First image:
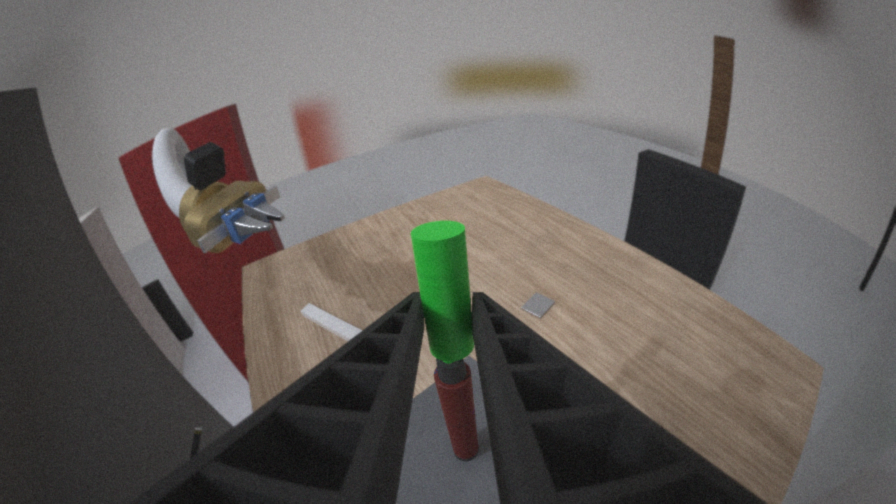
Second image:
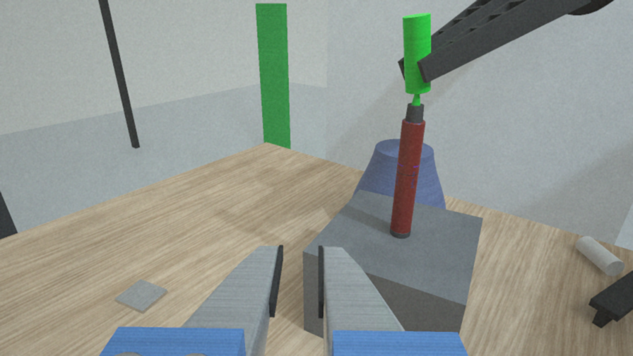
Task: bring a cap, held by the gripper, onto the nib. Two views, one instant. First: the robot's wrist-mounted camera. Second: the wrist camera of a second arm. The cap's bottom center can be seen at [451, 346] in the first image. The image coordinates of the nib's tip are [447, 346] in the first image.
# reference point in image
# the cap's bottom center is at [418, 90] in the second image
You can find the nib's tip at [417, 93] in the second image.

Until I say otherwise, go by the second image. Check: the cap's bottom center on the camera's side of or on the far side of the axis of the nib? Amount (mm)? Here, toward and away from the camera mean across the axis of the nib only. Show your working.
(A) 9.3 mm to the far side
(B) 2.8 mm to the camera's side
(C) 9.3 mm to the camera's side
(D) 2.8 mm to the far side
The second image: bottom at [418, 90], nib at [417, 93]
The first image: bottom at [451, 346], nib at [447, 346]
Let g be the gap along the axis, d the offset away from the second image's camera, and s the offset to the right in the second image
s ≈ 0.3 mm
In the second image it looks 2.2 mm out along the axis: 0.98 g + 0.2 d = 2.2
In the first image it looks 1.8 mm across the axis (right is positive): 0.72 d - 0.7 s = 1.8
Solving: g = 1.7 mm, d = 2.8 mm
=> D

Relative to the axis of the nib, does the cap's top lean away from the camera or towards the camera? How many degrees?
Towards, 5°

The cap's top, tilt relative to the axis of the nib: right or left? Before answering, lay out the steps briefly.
Bottom at [418, 90]
50 mm back along its center line: [416, 17]
If it were straight, that would be at [427, 16]
The difference has a component of 10.6 px left
At about 1.53 px/mm, that's 10.6 / 1.53 = 6.9 mm
Its top leans asin(6.9 / 50) = 8° that way, so its bottom points right
=> Left

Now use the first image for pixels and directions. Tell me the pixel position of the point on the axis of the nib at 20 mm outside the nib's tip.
[441, 312]

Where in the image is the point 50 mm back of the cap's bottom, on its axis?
[438, 233]

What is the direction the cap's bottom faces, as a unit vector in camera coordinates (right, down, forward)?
[0.10, 0.91, 0.41]

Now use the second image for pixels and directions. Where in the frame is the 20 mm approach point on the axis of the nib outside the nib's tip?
[420, 65]

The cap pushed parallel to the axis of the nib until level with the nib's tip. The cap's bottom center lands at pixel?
[417, 92]

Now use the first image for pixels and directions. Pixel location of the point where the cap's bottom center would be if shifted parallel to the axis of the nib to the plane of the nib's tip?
[452, 349]

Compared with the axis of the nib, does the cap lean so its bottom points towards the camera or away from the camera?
Towards

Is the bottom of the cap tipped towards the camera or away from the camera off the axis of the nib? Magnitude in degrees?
Towards, 9°
